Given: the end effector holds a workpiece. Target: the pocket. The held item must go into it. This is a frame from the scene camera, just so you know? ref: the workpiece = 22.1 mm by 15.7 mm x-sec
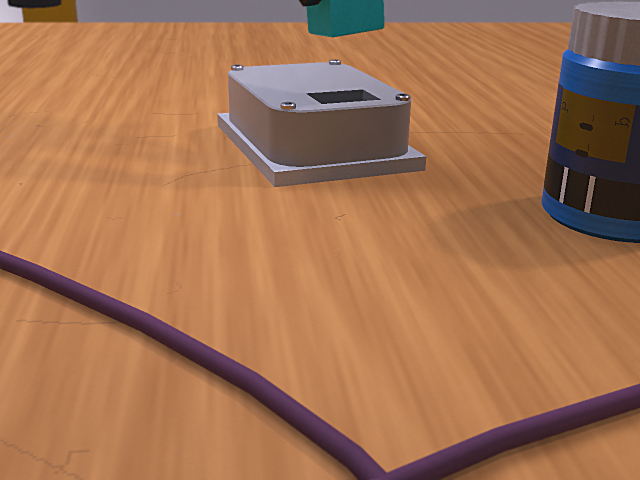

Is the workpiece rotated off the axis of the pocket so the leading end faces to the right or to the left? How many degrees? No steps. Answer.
5 degrees right
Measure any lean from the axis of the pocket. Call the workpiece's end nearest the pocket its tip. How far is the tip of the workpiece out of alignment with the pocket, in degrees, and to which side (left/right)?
5 degrees, right
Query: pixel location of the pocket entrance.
[343, 96]
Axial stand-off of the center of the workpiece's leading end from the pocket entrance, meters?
0.024 m
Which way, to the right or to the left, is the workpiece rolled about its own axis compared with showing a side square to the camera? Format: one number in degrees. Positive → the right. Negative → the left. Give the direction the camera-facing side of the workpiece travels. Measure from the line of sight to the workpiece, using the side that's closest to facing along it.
33
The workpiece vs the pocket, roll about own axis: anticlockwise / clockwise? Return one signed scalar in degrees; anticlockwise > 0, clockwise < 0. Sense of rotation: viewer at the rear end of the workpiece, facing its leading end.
11
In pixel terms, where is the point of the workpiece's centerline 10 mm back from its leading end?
[344, 2]
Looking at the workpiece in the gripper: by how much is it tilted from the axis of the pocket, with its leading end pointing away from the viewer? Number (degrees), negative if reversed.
-1
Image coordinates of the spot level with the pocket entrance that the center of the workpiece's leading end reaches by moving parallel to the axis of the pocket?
[344, 97]
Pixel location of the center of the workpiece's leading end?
[346, 31]
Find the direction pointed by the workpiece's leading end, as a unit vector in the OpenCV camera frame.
[0.07, 0.92, 0.39]
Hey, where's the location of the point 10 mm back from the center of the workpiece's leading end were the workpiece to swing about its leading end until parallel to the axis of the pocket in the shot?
[347, 2]
